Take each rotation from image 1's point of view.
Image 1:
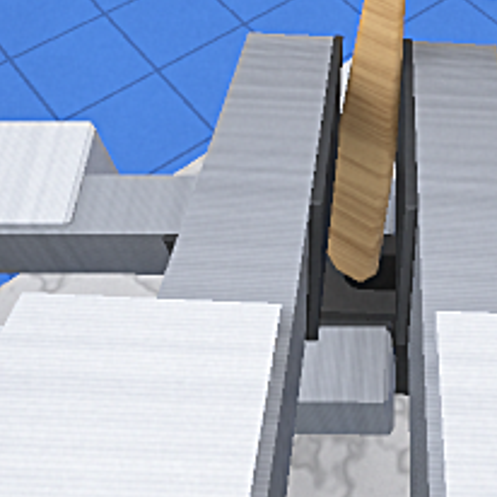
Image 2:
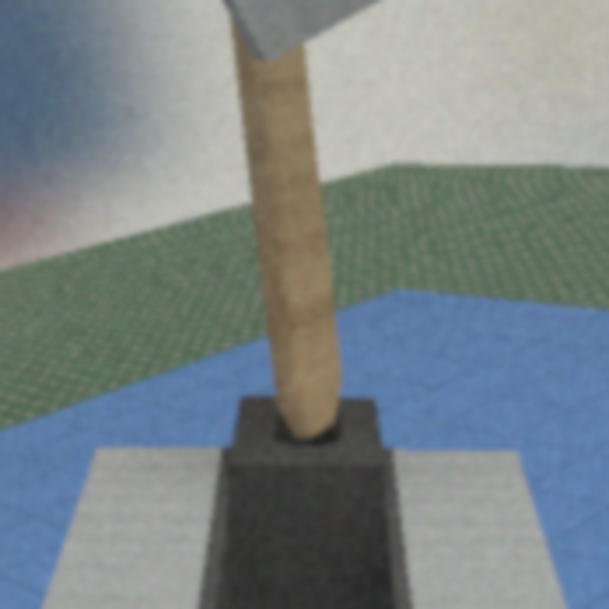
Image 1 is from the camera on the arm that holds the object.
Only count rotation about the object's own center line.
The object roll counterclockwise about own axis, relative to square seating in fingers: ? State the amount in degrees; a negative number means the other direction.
-28
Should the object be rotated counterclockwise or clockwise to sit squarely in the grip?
Counterclockwise
